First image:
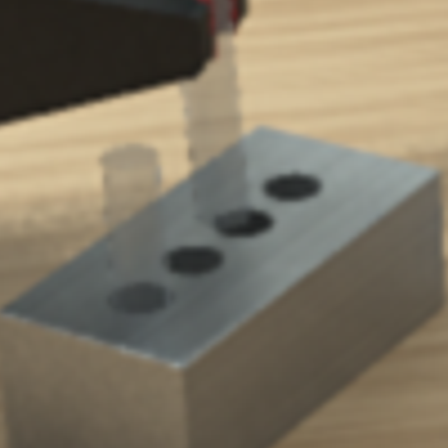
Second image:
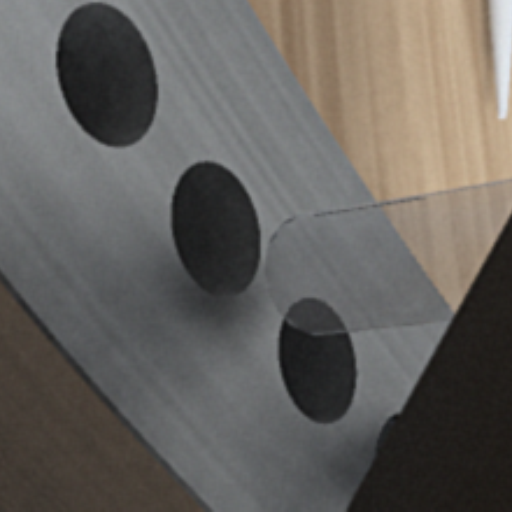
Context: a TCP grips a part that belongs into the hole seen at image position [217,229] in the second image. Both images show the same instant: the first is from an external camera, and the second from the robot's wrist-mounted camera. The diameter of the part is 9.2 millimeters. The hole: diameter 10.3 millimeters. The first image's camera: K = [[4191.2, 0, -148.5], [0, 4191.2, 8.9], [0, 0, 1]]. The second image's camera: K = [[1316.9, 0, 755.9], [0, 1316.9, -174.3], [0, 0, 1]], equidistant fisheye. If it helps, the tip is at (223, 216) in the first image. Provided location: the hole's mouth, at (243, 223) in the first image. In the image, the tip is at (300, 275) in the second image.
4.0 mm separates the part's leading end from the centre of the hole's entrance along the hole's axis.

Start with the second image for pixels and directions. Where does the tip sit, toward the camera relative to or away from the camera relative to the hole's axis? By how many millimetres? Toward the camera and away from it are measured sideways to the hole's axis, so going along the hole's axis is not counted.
Away, 3.9 mm
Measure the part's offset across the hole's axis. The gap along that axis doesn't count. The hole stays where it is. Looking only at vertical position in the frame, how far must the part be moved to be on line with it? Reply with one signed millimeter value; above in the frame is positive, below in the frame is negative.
+4.4 mm
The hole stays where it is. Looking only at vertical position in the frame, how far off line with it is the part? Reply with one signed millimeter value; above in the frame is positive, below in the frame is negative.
-4.4 mm
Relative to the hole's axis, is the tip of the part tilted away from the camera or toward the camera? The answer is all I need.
Away
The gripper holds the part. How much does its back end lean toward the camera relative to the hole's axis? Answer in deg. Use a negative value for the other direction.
2
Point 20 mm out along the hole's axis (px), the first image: (236, 115)
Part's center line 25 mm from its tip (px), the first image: (209, 79)
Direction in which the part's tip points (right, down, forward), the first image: [0.13, 0.91, 0.39]
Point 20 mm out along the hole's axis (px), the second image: (441, 186)
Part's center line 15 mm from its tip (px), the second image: (467, 252)
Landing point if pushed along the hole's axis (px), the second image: (260, 281)
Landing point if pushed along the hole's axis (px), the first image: (224, 238)
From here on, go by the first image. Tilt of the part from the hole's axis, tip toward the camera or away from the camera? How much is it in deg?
Toward, 1 degree
